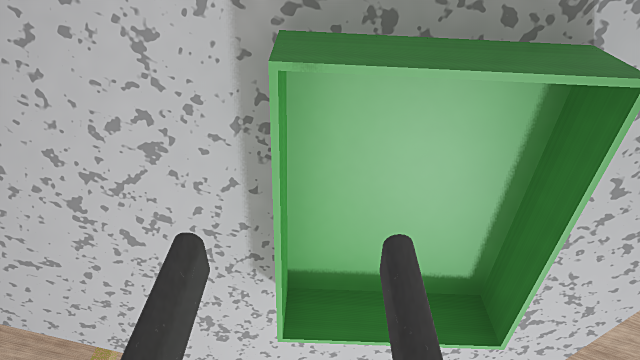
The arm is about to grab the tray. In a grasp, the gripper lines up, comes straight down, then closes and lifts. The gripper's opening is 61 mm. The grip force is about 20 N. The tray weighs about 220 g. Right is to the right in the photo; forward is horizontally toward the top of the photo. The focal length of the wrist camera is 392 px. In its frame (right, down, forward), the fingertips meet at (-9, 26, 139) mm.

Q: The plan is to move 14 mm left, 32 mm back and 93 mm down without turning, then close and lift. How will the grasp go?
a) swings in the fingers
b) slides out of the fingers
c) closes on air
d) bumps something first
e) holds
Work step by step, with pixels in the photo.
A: Open fingertips: (230, 176) and (333, 177)
Their height above the table: 26 mm
Way in: clear.
The fingers overlap it by 24 mm from their tips.
Width at the pads: 3 mm
Once gripped, the pads press on it head-on.
Weight: about 220 g
Center of mass: (408, 207), 87 mm horizontally from the middle of where it's gripped
The pads can hold that.
Answer: e

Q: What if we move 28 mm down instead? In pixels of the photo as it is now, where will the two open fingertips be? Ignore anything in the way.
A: (225, 203) and (373, 204)

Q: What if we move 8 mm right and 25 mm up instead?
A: (216, 313) and (418, 315)
